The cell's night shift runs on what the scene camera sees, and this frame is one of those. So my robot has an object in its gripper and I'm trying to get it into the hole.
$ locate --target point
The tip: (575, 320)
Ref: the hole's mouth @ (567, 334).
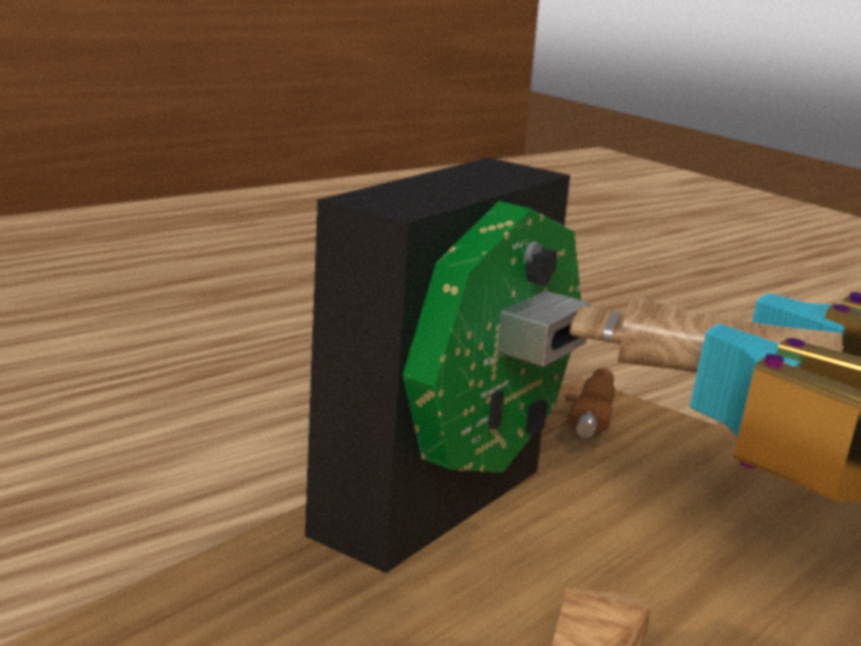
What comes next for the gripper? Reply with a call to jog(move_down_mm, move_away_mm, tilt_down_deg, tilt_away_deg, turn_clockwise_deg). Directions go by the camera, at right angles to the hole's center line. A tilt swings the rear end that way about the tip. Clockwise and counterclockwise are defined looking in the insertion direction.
jog(4.5, 3.8, 6, -18, 0)

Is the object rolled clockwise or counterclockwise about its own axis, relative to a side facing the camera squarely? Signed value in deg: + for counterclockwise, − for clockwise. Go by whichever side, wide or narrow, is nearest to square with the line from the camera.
20
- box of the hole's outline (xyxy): [551, 319, 583, 349]
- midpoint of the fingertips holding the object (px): (730, 348)
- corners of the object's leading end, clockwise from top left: (581, 304), (579, 318), (569, 336), (571, 322)
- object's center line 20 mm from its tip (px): (647, 333)
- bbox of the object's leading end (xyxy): [569, 304, 581, 336]
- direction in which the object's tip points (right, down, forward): [-0.96, -0.18, 0.23]
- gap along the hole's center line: 2.8 mm
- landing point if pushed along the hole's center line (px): (566, 317)
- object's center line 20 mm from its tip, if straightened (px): (640, 338)
